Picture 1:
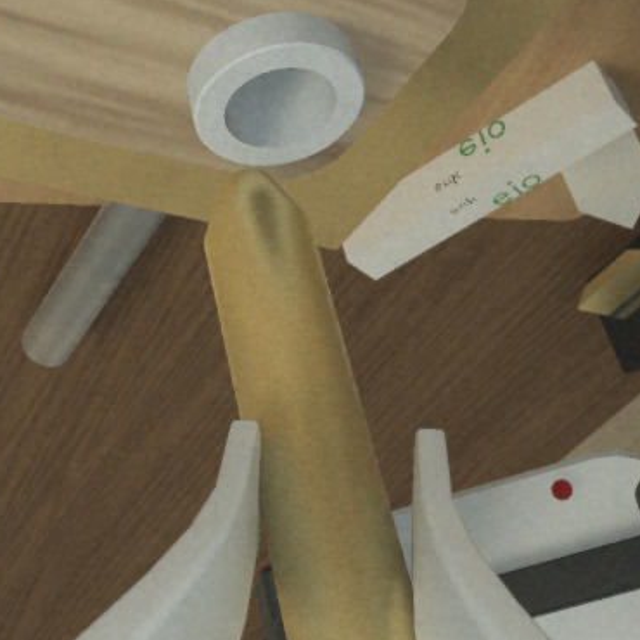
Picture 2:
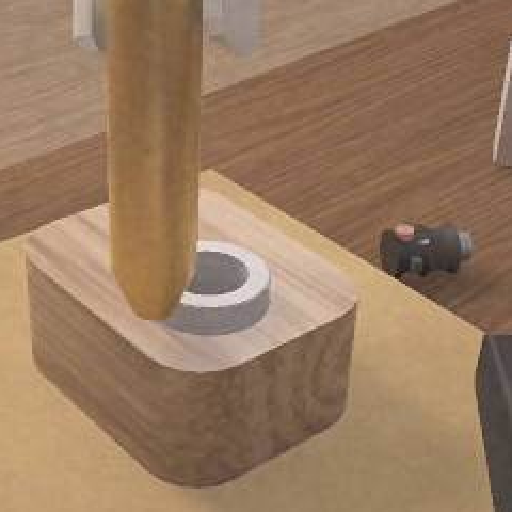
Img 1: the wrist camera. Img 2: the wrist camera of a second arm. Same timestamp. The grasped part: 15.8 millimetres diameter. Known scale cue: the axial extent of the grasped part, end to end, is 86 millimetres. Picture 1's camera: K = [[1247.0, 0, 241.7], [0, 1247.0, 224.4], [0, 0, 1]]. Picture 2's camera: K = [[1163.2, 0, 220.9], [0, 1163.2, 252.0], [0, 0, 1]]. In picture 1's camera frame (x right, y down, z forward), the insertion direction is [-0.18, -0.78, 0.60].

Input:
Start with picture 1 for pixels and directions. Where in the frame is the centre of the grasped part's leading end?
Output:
[245, 186]
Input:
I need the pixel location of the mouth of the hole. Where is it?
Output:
[280, 109]
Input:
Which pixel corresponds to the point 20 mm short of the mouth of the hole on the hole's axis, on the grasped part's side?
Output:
[311, 219]
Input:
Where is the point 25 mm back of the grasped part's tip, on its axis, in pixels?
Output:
[279, 324]
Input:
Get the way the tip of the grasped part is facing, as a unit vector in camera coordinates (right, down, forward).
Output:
[-0.18, -0.78, 0.60]
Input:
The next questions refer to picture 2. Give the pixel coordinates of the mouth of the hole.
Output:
[208, 272]
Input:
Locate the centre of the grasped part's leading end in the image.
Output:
[153, 308]
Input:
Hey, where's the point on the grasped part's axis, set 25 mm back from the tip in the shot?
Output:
[153, 190]
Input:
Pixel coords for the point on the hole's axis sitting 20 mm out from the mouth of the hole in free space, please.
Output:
[211, 182]
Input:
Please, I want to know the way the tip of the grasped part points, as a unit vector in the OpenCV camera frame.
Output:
[-0.03, 0.85, 0.52]
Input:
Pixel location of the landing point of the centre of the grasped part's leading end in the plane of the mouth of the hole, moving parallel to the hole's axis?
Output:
[153, 308]
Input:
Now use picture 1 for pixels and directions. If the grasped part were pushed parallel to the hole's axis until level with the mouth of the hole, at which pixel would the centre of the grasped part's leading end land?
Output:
[245, 185]
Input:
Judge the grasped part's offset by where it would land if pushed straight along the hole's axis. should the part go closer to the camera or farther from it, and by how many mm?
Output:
closer to the camera, 14.6 mm
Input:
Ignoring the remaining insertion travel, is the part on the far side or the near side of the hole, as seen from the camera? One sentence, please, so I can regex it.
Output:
It is on the far side.
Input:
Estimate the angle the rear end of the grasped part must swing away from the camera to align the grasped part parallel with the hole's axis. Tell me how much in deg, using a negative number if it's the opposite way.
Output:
0
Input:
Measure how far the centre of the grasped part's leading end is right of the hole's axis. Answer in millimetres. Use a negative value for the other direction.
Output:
-7.7
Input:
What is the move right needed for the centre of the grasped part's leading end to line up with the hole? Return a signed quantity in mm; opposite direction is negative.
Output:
7.7
